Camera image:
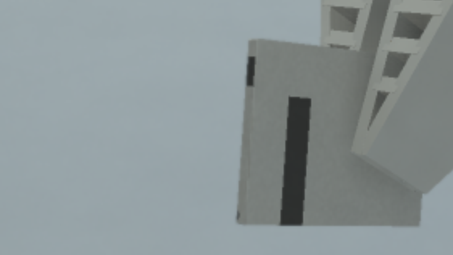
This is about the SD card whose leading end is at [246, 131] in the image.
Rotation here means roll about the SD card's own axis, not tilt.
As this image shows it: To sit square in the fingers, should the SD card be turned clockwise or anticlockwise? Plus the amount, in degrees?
clockwise, 6 degrees
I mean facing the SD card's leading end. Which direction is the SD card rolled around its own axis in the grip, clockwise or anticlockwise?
anticlockwise
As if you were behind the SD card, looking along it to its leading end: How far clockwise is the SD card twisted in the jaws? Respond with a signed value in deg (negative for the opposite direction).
+6
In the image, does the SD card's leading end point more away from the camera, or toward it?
toward
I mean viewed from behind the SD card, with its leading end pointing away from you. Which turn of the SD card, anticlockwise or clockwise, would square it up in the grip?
anticlockwise
